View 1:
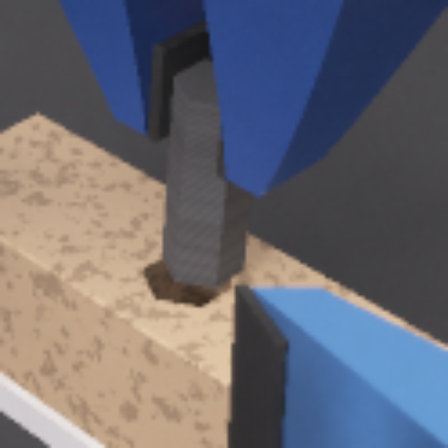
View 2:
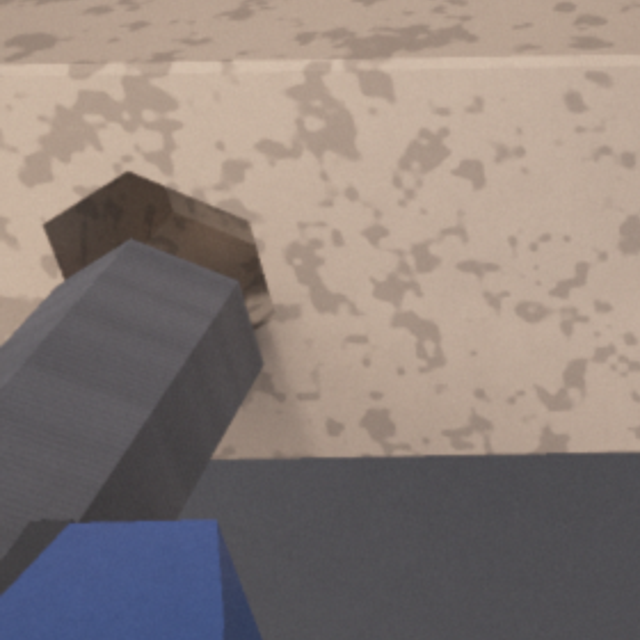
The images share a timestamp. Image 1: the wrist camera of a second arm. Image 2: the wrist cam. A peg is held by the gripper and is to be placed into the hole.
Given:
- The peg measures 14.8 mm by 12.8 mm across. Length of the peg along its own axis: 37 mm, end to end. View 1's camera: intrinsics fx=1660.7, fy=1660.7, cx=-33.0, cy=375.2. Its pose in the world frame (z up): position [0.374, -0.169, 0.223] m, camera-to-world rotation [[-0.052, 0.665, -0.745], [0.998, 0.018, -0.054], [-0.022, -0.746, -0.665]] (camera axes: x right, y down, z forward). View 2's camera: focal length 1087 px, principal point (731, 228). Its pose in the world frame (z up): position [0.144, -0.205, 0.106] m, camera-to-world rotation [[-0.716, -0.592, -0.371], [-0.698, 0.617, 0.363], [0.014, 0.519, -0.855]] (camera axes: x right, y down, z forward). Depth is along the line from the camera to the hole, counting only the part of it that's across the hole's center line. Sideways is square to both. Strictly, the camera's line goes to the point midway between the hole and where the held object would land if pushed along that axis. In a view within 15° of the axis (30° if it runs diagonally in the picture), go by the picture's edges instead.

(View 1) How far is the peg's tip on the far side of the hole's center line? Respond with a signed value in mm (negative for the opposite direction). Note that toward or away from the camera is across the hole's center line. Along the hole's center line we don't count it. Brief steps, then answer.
View 1: tip at (202, 263), hole at (187, 278)
View 2: tip at (162, 326), hole at (162, 272)
Let g be the gap along the axis, d the offset away from view 1's camera, and s the offset to the right in view 1
s ≈ 2.4 mm
In view 1 it looks 2.9 mm out along the axis: 0.79 g + 0.62 d = 2.9
In view 2 it looks 2.2 mm across the axis (right is positive): 0.99 d - 0.13 s = 2.2
Solving: g = 1.7 mm, d = 2.5 mm
So: 2.5
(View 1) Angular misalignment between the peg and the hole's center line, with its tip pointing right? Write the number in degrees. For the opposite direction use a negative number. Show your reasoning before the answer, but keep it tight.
Tip at (202, 263)
30 mm back along its center line: (215, 118)
If it were straight, that would be at (215, 118)
The difference has a component of 0.0 px left
At about 6.13 px/mm, that's 0.0 / 6.13 = 0.0 mm
Its tail end leans asin(0.0 / 30) = 0° that way
So: 0
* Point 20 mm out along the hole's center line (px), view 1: (195, 185)
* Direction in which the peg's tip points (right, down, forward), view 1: [0.02, 0.75, 0.67]
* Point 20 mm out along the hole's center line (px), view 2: (7, 471)
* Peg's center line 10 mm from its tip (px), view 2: (95, 419)
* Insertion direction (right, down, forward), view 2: [-0.01, -0.52, 0.85]
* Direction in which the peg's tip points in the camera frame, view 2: [-0.01, -0.52, 0.85]
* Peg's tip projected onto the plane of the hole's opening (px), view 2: (172, 312)
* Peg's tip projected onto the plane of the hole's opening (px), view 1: (201, 270)
